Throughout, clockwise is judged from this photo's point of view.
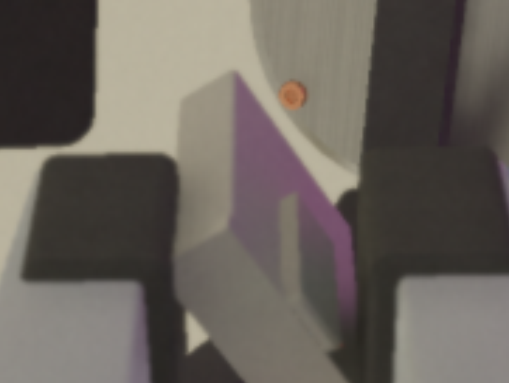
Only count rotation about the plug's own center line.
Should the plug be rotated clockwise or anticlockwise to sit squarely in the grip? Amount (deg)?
Clockwise, 31.8 deg
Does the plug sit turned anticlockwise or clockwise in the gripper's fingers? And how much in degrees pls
Anticlockwise, 31.8 deg
